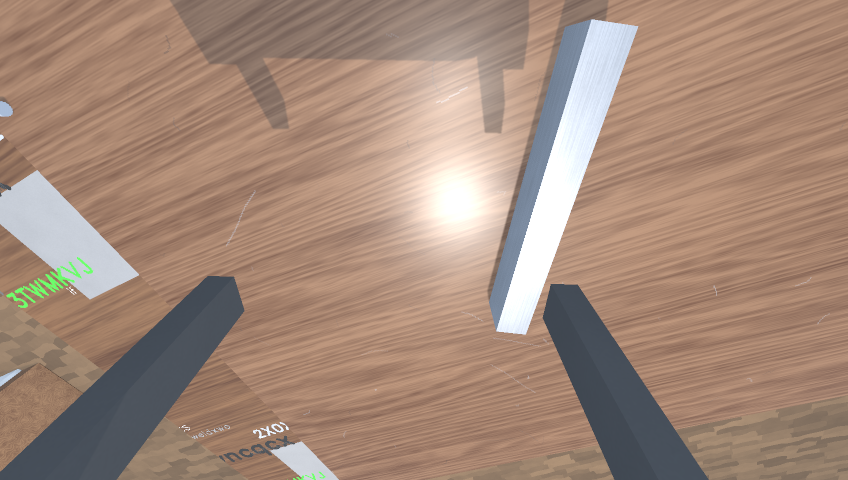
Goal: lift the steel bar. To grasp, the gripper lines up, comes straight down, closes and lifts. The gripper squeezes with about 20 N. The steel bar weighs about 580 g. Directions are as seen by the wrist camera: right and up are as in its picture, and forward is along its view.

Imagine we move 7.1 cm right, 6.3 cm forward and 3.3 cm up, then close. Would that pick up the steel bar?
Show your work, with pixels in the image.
Open fingertips: [453, 206] and [640, 209]
Their height above the table: 2.1 cm
Way in: clear.
The fingers overlap it by 0.6 cm from their tips.
Width at the pads: 1.8 cm
Once gripped, the pads press on it about 5° from head-on.
Weight: about 580 g
Center of mass: [542, 203], 0.0 cm horizontally from the middle of where it's gripped
The pads can hold that.
Answer: Yes

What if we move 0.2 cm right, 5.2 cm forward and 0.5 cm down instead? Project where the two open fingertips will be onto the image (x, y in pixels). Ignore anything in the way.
[308, 284] and [509, 289]

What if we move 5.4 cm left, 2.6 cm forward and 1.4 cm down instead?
[137, 319] and [379, 325]

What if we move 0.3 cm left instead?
[232, 293] and [536, 300]

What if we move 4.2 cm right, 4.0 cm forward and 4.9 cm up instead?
[390, 163] and [608, 167]

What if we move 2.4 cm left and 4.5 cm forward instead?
[242, 276] and [453, 281]

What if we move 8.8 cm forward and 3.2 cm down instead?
[326, 323] and [488, 327]

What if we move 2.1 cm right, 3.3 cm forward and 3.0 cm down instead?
[338, 354] and [568, 360]

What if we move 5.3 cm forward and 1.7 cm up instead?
[303, 237] and [503, 242]
